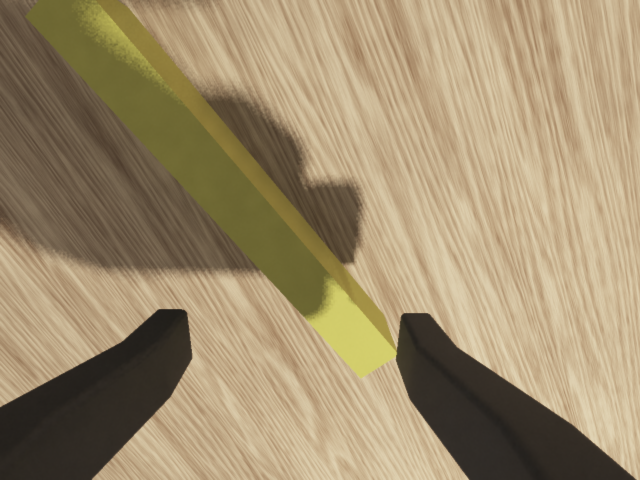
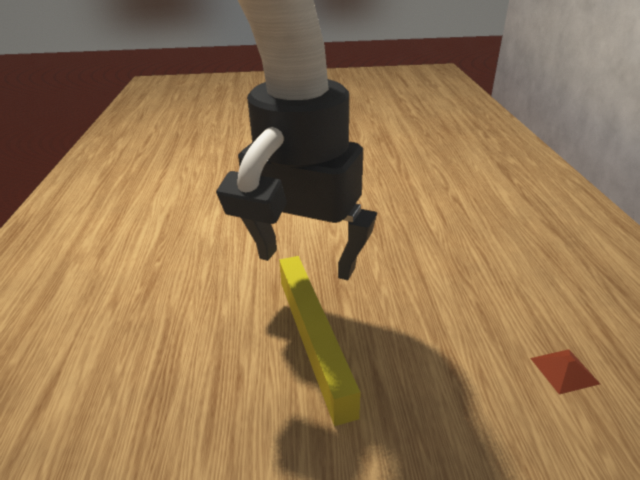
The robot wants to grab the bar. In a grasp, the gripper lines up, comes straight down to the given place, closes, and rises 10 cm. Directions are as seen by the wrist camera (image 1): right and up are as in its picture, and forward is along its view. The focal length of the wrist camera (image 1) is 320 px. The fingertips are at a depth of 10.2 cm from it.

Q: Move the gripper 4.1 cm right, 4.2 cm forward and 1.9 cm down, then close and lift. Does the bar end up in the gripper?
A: No
